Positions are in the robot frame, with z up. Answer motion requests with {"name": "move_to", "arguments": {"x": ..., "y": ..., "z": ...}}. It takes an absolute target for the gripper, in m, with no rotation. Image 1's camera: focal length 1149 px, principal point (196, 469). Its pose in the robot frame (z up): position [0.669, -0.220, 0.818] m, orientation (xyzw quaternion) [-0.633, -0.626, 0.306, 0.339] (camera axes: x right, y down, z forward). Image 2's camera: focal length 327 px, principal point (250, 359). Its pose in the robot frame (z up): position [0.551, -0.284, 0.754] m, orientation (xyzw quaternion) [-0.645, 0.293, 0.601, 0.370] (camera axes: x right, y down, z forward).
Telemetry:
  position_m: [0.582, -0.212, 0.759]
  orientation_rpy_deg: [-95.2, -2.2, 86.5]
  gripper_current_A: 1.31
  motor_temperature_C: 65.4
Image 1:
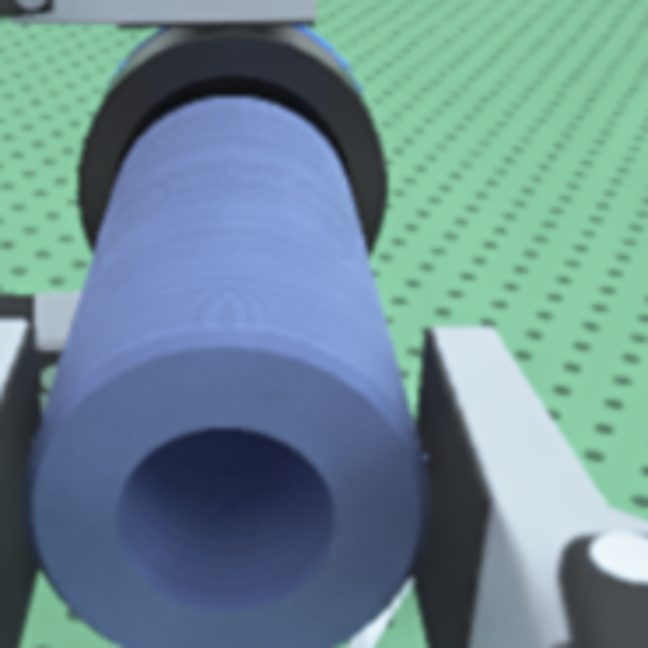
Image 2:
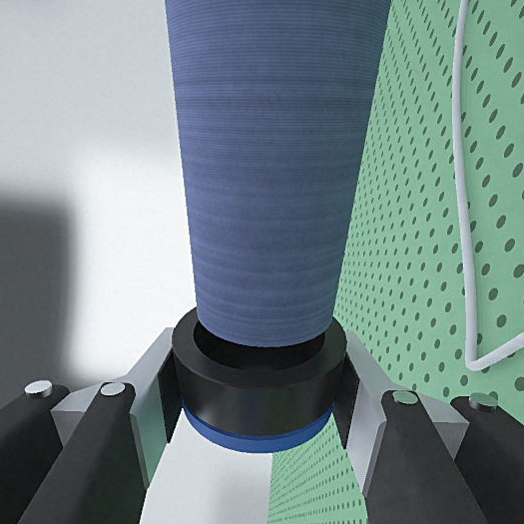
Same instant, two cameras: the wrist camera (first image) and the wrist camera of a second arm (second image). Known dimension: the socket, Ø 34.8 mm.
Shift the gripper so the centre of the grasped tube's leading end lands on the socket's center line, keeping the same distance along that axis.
{"name": "move_to", "arguments": {"x": 0.582, "y": -0.212, "z": 0.760}}
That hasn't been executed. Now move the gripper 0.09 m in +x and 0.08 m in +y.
{"name": "move_to", "arguments": {"x": 0.672, "y": -0.132, "z": 0.759}}
